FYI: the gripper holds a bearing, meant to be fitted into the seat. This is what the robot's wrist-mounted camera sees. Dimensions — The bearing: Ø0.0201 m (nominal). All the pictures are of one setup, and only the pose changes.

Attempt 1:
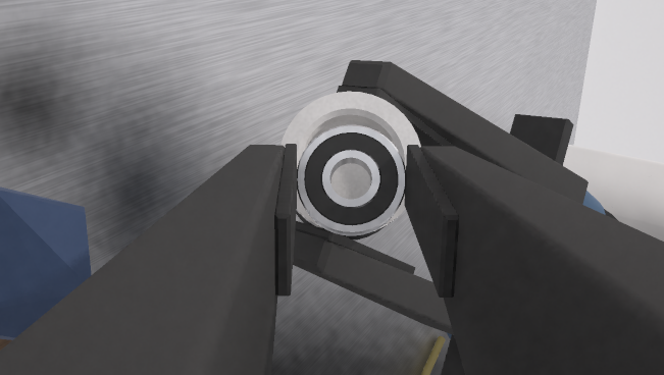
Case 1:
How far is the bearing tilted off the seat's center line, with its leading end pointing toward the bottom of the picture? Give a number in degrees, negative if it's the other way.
0

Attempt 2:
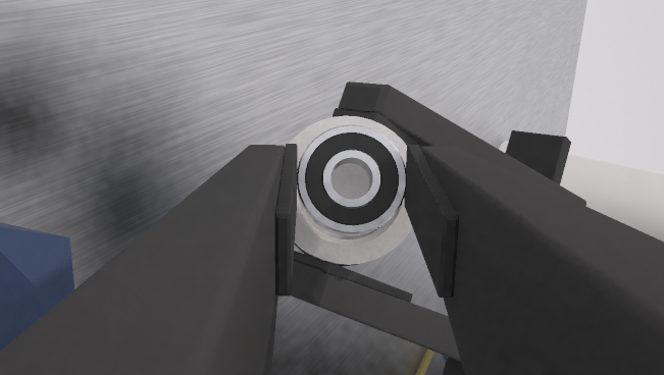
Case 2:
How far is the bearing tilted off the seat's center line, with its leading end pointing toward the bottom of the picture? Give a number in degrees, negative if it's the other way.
0

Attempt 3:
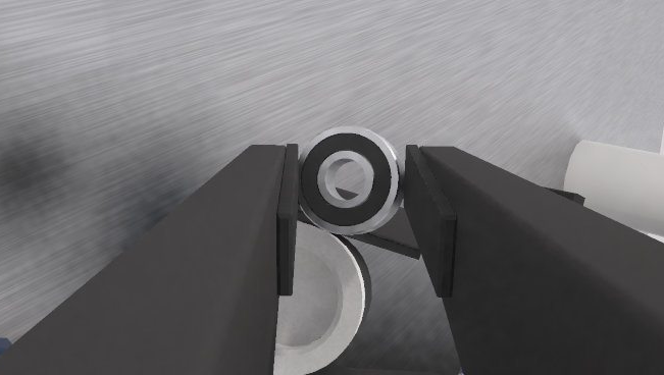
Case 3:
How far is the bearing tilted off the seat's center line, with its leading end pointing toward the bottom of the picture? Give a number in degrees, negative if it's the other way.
-2

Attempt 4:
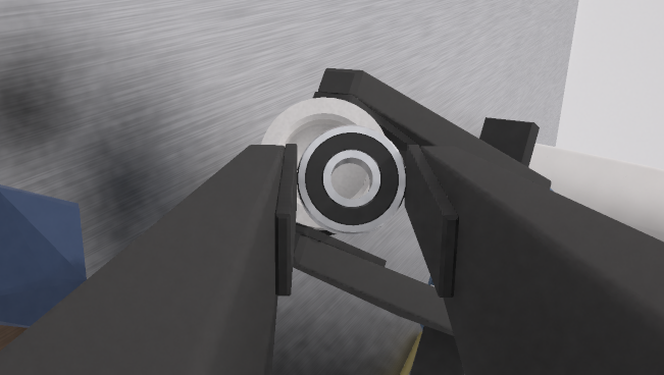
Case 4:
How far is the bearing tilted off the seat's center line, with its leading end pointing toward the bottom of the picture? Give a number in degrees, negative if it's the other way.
0

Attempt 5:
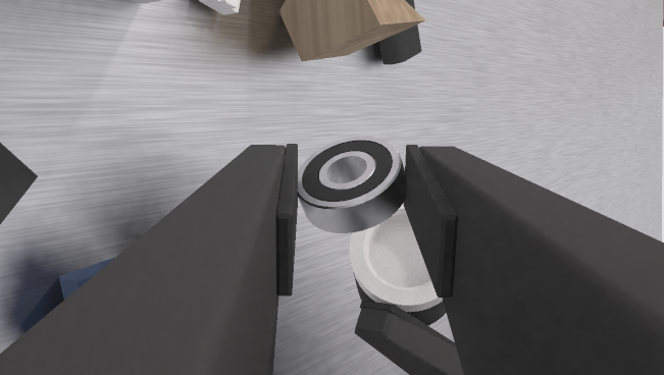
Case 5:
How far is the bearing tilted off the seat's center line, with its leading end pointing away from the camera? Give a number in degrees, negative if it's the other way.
-26

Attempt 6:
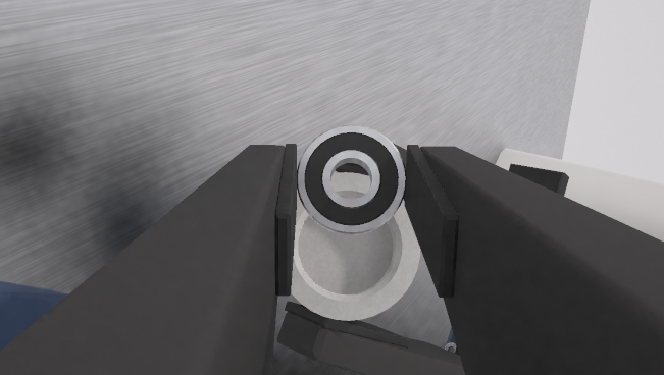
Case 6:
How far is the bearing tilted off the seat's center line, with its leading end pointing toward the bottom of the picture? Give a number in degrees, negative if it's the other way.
0

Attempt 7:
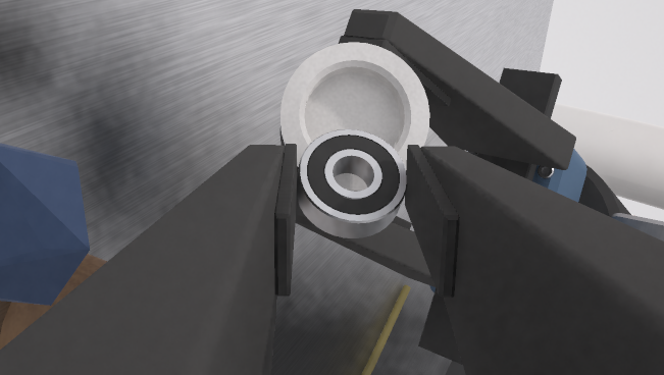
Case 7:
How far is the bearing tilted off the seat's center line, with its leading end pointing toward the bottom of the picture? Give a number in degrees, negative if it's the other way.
+27

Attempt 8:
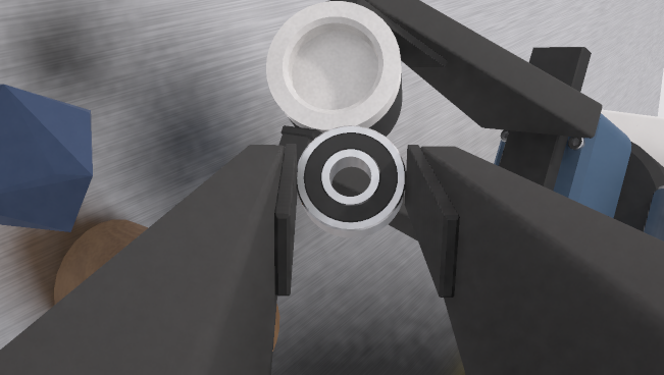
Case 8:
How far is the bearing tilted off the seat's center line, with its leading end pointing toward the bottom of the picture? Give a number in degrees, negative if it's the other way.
+8
